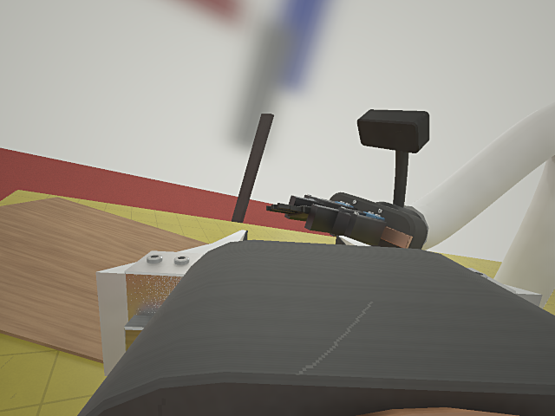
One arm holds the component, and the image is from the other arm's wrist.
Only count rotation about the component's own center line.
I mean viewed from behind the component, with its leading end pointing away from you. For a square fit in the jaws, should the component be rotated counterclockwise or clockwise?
Counterclockwise
